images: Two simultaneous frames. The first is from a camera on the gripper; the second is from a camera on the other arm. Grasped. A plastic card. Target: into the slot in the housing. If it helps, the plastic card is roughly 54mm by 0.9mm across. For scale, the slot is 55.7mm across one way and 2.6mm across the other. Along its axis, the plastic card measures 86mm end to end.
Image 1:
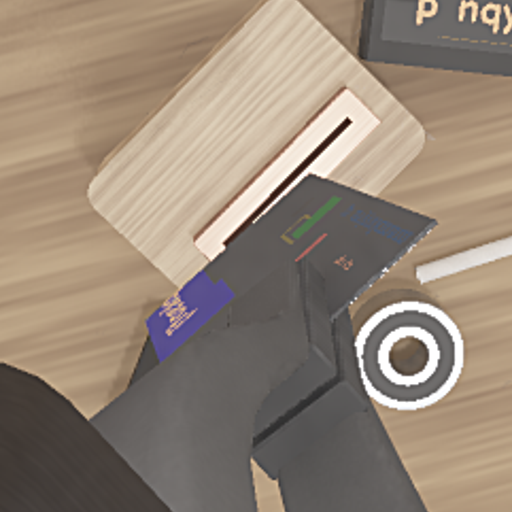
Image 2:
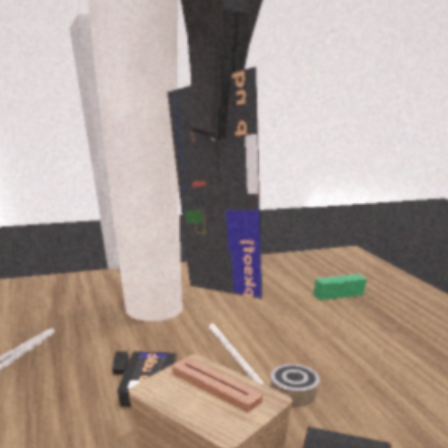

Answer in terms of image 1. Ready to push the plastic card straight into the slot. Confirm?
Not yet. Swing the plastic card's tail end 8° left and 5° down in the image, pivoting on its leading end. Twist it 5° counterclockwise, as seen from its tail end. Move the plastic card 20 mm right and 3 mm up in the image. Then slide it straight in.
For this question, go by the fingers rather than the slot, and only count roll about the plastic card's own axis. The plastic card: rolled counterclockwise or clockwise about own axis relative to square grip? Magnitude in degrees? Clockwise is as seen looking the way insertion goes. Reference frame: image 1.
0°
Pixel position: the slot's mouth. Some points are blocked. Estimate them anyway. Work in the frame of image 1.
x=286, y=183
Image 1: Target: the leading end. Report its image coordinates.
x=229, y=246
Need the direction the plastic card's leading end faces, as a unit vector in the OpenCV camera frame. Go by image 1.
[-0.18, -0.03, 0.98]
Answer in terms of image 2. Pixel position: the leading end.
x=223, y=292
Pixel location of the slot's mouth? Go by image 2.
x=215, y=378
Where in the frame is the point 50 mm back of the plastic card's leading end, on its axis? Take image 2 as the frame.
x=215, y=181
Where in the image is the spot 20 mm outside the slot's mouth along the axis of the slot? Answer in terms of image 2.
x=215, y=351
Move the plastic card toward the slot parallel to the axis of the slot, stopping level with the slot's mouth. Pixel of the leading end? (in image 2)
x=221, y=395
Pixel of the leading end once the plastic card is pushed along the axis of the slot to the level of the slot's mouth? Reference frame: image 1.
x=222, y=193
